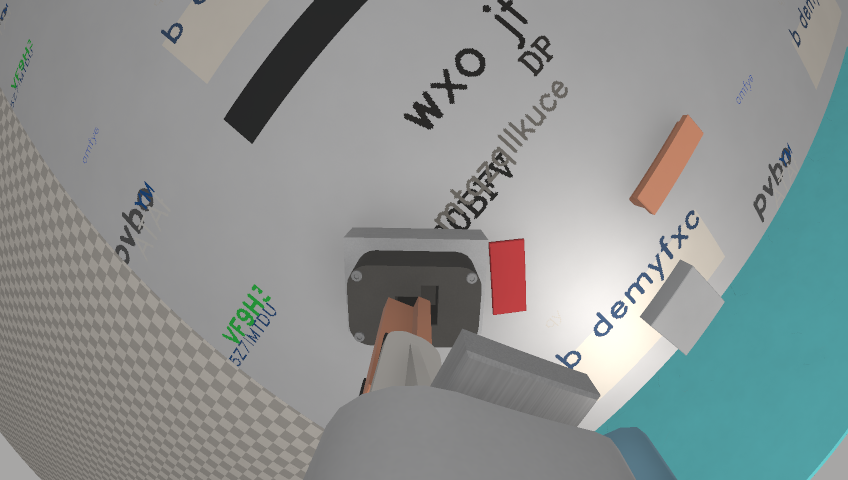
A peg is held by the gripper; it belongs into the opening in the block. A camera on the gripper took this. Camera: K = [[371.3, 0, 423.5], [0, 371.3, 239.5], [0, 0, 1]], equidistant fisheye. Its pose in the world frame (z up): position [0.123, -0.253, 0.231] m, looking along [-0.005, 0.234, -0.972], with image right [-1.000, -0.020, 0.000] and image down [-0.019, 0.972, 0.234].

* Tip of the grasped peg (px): (404, 309)
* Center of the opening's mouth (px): (416, 305)
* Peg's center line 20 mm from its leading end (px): (402, 328)
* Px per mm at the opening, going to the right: 2.0
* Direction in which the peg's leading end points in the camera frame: [0.00, -0.23, 0.97]
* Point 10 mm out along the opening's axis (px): (415, 313)
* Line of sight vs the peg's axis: 24°
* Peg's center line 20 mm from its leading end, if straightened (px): (402, 328)
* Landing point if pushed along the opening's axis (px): (404, 304)
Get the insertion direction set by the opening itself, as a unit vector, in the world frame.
[0.00, 0.00, -1.00]
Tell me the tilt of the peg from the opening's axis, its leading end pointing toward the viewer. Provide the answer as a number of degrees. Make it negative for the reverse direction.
0
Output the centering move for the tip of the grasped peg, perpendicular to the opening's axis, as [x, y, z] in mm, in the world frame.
[-5.8, 0.4, 0.0]
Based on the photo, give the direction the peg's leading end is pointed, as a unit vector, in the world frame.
[0.00, 0.00, -1.00]
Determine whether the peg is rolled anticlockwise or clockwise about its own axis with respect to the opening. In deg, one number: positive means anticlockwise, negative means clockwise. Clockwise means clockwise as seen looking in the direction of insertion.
-22
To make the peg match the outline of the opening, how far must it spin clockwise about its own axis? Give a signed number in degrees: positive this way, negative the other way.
-22
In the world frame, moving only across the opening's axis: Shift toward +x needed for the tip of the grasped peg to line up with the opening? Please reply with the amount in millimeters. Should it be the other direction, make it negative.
-6
